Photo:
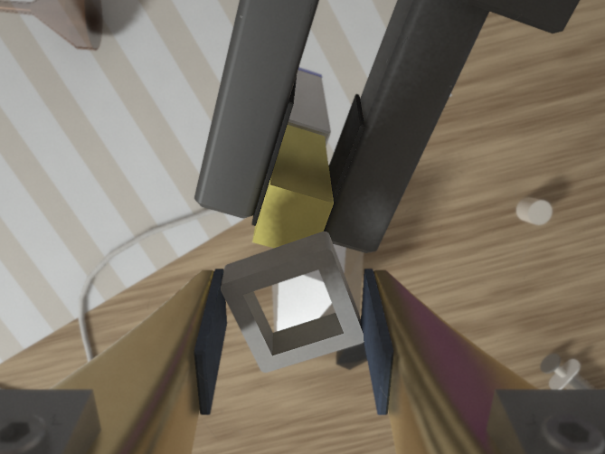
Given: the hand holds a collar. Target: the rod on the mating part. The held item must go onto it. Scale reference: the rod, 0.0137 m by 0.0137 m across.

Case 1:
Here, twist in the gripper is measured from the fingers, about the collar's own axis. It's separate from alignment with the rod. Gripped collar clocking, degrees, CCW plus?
+20°
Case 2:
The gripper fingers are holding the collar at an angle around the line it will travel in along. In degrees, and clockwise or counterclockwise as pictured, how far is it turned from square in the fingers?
20 degrees, counterclockwise
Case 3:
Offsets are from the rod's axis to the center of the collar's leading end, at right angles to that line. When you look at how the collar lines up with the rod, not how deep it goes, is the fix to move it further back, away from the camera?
No
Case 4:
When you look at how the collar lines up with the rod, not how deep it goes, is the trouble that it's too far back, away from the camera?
Yes
